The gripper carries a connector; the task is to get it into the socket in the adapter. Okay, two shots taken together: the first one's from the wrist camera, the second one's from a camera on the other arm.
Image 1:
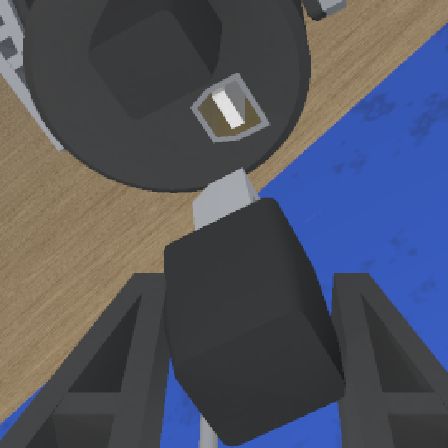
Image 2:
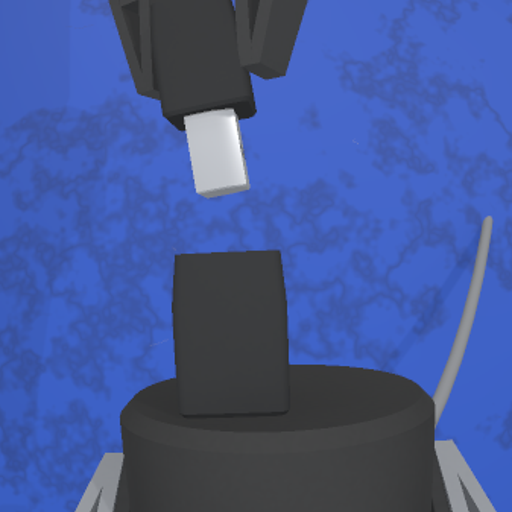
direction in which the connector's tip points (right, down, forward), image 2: [0.17, 0.97, 0.16]
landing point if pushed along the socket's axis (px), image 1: (234, 102)
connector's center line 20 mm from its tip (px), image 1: (248, 304)
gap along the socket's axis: 28.7 mm
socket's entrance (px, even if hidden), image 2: (243, 377)
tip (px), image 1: (230, 205)
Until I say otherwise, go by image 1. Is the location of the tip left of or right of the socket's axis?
right
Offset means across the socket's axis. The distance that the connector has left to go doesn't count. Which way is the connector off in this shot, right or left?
It's off to the right.
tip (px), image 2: (224, 191)
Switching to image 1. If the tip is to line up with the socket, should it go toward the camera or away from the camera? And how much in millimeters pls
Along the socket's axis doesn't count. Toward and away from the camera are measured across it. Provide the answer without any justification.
1.6 mm away
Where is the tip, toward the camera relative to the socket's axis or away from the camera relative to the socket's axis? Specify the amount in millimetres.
1.6 mm toward
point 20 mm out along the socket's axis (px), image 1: (224, 179)
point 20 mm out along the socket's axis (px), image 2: (238, 248)
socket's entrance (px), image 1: (228, 112)
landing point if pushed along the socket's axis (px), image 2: (232, 379)
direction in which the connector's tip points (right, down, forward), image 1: [-0.11, -0.43, 0.90]
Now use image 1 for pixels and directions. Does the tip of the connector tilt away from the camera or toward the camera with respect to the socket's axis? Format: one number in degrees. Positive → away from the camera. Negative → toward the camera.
5
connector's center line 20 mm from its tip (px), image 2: (204, 69)
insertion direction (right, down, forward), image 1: [0.00, -0.50, 0.87]
